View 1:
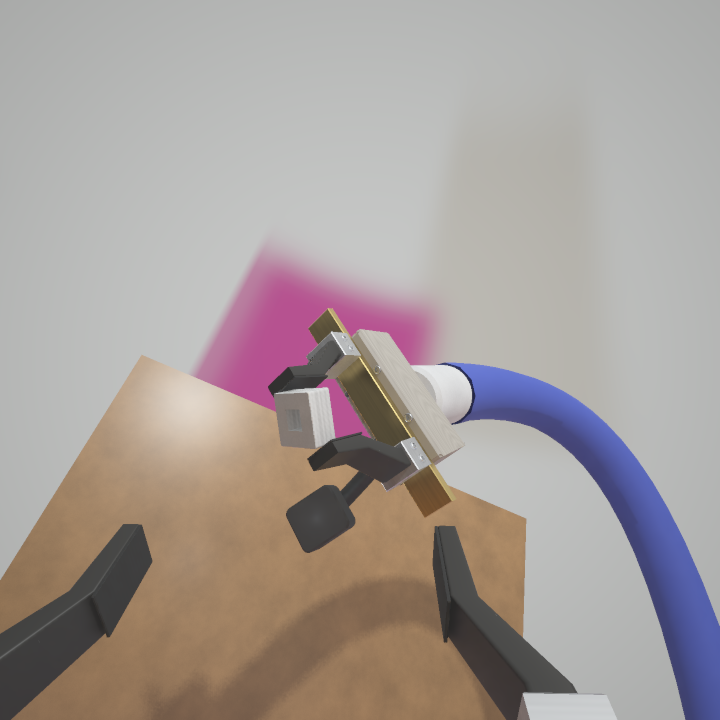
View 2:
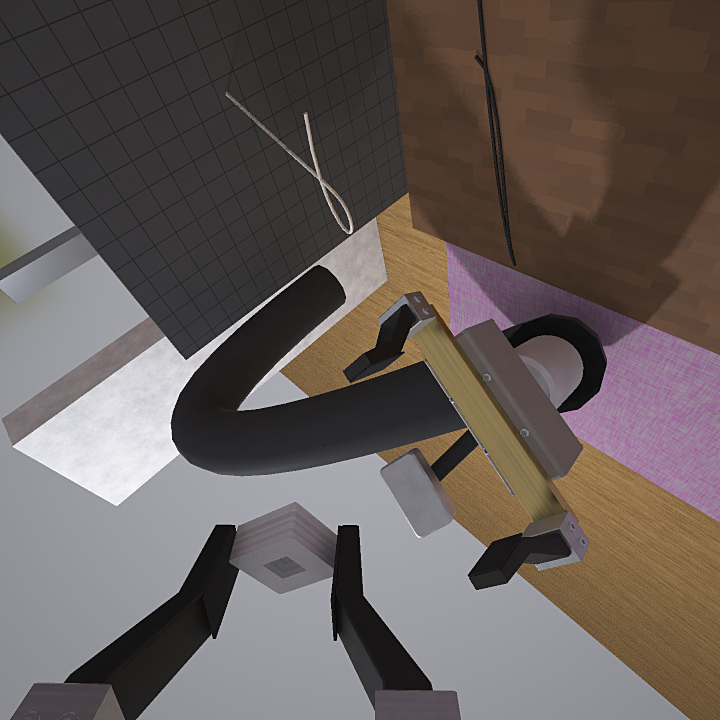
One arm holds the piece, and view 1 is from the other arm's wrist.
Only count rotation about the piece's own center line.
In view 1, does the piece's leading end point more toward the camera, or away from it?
toward
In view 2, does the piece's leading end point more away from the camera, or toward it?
away
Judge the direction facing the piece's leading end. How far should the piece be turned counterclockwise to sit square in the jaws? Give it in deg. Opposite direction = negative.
32
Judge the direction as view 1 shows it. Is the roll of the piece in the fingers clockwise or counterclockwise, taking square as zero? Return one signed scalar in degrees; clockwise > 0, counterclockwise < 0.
32
